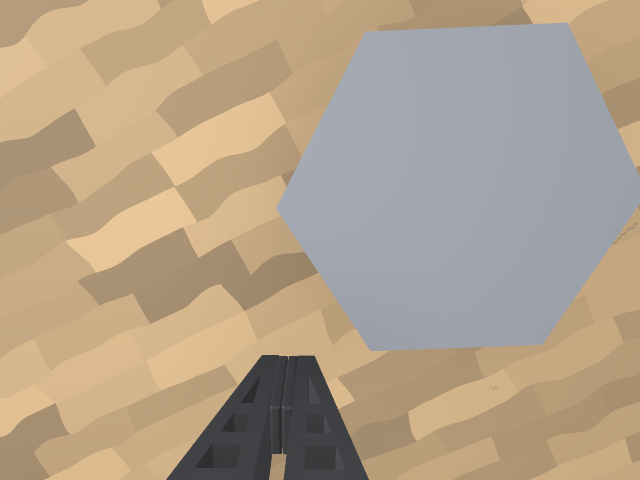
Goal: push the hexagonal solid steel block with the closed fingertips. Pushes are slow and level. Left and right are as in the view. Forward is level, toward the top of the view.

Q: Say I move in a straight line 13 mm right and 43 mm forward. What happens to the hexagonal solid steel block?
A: It slides, and turns clockwise by about 20° (seen from above).

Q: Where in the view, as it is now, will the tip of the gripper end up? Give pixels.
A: (335, 222)

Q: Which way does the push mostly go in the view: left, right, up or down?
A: up

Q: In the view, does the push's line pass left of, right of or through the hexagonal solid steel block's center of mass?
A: Left of it

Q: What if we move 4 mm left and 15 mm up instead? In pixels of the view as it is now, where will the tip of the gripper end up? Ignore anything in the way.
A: (268, 407)
